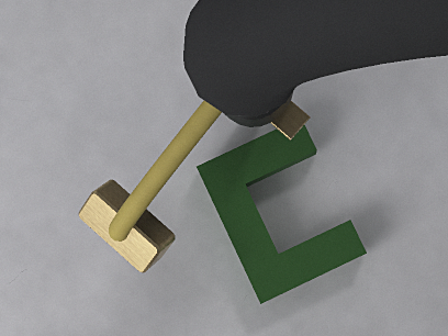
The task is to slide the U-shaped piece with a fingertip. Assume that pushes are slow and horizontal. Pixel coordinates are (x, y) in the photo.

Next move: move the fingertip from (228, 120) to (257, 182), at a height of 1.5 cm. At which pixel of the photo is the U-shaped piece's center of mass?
(272, 215)

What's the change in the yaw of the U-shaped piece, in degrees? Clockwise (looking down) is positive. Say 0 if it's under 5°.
0
